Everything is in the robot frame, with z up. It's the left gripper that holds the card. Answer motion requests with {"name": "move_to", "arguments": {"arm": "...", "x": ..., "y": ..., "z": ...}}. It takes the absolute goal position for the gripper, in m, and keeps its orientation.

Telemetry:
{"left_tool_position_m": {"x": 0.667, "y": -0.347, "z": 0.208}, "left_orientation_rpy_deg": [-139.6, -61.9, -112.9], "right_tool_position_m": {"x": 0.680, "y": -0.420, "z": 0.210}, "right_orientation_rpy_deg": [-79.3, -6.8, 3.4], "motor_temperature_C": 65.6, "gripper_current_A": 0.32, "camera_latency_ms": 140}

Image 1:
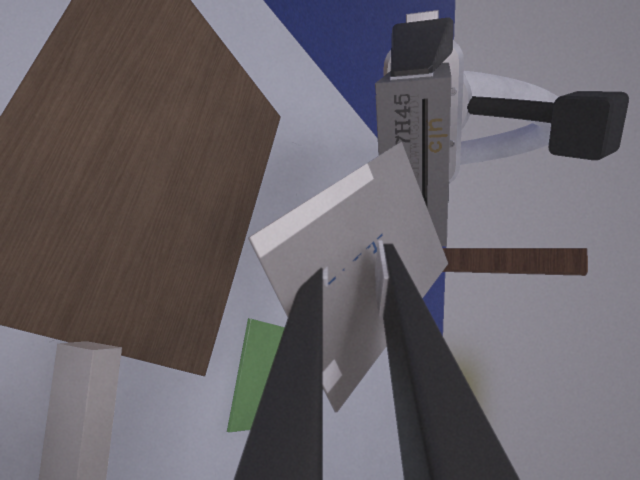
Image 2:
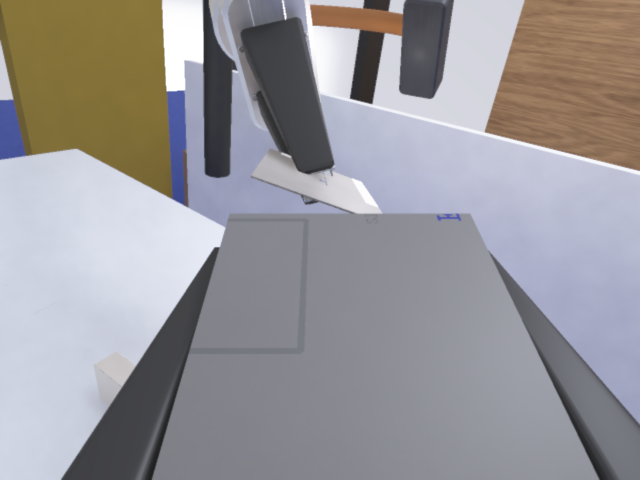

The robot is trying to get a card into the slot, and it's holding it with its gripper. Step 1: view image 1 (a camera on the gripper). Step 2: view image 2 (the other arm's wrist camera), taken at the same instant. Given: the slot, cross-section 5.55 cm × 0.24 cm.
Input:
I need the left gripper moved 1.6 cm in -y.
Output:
{"name": "move_to", "arguments": {"arm": "left", "x": 0.667, "y": -0.363, "z": 0.208}}
